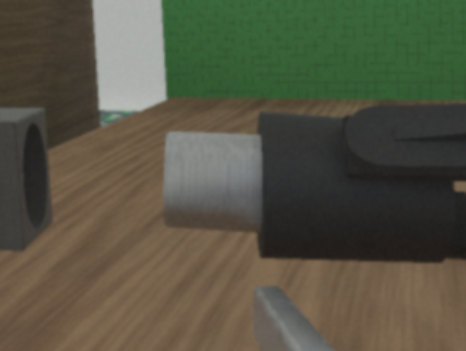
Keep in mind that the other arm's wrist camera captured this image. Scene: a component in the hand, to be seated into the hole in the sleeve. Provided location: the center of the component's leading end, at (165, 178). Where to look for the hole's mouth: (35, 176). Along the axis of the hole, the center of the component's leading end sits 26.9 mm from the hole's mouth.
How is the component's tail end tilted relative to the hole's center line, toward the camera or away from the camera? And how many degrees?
away, 7°

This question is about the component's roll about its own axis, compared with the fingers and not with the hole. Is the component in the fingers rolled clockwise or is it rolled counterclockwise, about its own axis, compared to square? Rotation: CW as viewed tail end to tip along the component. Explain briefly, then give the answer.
Across its tip, its midline runs from (163, 223) to (167, 134)
Square in the fingers, that would run from (162, 218) to (168, 141)
So it's rolled about 26° counterclockwise
=> counterclockwise

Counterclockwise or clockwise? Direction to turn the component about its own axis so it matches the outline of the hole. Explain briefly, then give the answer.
Across its tip, its midline runs from (163, 223) to (167, 134)
Matched to the hole, that would run from (165, 220) to (165, 135)
So it's rolled about 21° clockwise
=> counterclockwise

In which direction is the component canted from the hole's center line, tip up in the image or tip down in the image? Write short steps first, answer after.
Tip at (165, 178)
50 mm back along its center line: (414, 190)
If it were straight, that would be at (422, 183)
The difference has a component of 7.6 px down in the image
At about 5.22 px/mm, that's 7.6 / 5.22 = 1.5 mm
Its tail end leans asin(1.5 / 50) = 2° that way, so its tip points up in the image
=> up

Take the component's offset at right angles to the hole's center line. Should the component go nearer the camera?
Yes

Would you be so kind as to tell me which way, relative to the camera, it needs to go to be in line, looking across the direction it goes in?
Toward the camera
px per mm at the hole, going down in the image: 4.7
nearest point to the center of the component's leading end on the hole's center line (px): (158, 178)
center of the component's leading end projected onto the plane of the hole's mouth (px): (49, 175)
